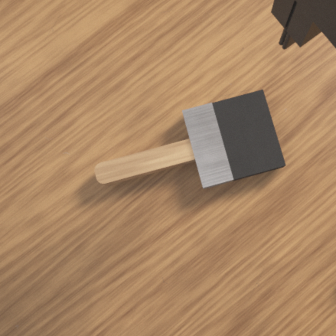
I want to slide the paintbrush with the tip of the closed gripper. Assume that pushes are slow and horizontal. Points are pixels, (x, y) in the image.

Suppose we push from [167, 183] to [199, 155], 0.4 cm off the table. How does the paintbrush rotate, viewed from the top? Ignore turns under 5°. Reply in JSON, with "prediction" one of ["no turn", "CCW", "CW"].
{"prediction": "no turn"}
